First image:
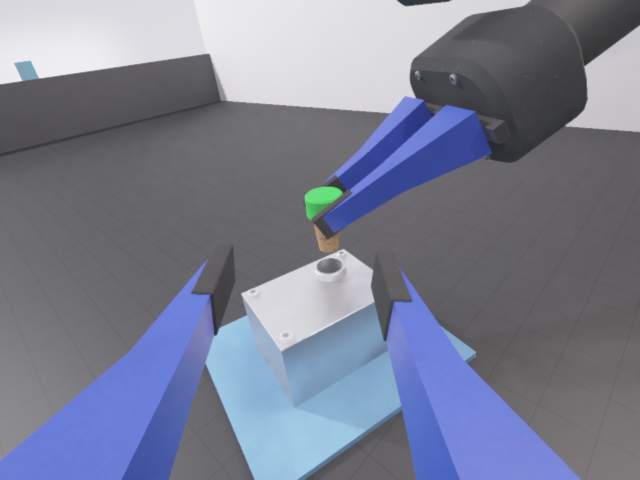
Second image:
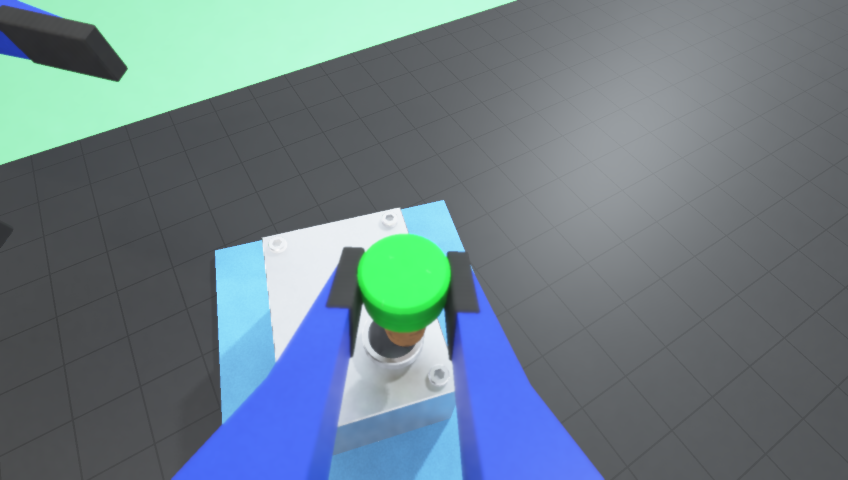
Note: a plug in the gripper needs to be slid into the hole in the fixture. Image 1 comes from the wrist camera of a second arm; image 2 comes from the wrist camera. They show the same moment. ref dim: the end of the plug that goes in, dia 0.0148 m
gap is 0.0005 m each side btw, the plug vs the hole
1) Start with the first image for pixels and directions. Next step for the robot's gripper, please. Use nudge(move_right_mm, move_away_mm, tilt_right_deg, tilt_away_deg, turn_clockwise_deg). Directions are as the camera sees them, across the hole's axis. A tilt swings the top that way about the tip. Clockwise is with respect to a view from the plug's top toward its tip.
nudge(-1.0, -4.4, 0, 0, 0)
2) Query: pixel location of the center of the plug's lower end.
(329, 247)
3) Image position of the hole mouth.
(329, 265)
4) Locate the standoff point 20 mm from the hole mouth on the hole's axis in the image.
(326, 236)
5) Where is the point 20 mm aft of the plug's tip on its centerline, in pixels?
(326, 217)
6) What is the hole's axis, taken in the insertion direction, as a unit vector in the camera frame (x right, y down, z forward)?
[0.11, 0.85, 0.51]
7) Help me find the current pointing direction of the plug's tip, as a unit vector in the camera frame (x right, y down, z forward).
[0.10, 0.85, 0.51]
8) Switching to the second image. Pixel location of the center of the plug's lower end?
(405, 327)
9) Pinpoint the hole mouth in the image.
(393, 333)
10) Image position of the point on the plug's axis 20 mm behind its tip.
(404, 296)
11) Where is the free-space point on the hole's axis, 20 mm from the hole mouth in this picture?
(390, 306)
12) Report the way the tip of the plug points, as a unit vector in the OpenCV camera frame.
[-0.02, 0.55, 0.84]
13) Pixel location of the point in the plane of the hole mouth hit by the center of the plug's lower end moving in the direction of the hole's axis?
(406, 339)
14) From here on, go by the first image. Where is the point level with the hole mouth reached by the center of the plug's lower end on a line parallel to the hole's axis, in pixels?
(330, 261)
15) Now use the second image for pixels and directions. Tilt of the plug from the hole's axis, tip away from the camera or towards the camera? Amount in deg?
0°
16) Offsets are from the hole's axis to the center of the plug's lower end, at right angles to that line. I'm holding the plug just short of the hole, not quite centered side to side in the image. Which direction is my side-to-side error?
Rightward.
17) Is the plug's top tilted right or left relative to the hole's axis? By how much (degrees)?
0°
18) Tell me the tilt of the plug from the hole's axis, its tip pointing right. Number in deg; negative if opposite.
0
